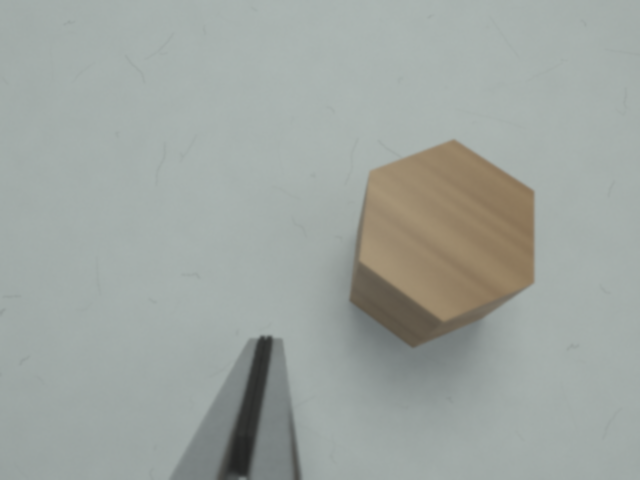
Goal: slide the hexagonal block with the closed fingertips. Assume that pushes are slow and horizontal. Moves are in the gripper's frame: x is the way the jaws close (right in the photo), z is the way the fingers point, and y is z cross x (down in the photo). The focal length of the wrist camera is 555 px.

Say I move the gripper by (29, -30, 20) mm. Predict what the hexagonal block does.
It slides, and turns clockwise by about 45° (seen from above).

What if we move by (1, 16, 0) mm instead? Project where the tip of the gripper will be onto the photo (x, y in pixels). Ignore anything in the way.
(272, 420)
